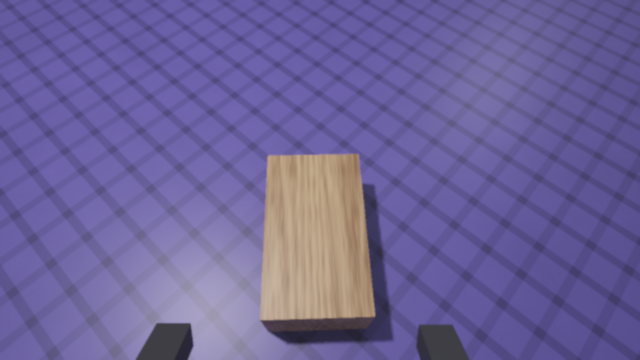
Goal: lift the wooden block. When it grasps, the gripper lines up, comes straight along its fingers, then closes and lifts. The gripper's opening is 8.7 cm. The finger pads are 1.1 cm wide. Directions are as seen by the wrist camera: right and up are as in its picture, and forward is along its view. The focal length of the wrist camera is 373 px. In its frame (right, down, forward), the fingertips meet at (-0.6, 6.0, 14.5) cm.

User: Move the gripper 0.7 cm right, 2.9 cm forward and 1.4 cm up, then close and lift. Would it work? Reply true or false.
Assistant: false

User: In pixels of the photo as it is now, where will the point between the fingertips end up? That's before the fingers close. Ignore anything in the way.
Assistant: (323, 278)
